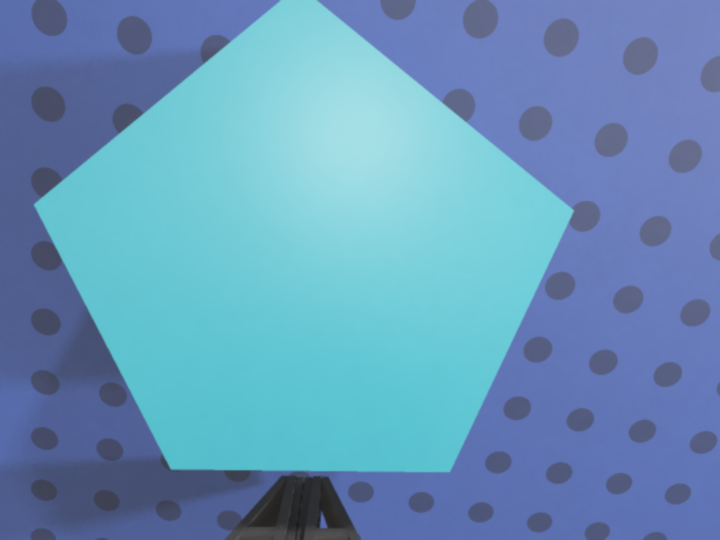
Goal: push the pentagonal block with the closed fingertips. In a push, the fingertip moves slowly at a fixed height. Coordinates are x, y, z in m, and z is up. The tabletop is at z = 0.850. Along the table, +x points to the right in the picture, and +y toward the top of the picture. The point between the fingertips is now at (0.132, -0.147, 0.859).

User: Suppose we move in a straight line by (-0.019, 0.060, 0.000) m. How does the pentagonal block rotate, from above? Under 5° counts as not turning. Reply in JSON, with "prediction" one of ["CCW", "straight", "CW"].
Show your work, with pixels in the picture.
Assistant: The push goes from (305, 491) to (185, 207).
In the picture, it goes mostly up.
The center of mass is at (318, 251). Projected to the push's height, it's at (322, 237).
The push's line passes left of the center of mass.
Pushing up, left of the center of mass, turns it clockwise.
Answer: {"prediction": "CW"}

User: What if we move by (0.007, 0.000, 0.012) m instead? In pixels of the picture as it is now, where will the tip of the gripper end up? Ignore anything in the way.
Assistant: (334, 538)
